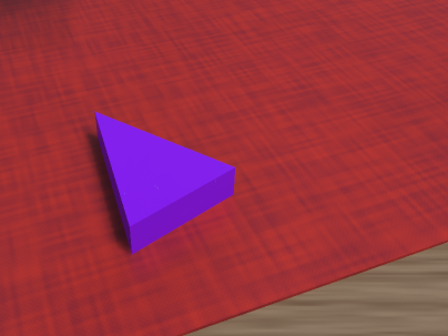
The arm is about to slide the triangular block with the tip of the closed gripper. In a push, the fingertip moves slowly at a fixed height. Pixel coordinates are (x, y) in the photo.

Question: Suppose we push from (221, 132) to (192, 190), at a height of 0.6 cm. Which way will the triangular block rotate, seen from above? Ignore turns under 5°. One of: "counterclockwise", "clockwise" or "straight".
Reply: clockwise
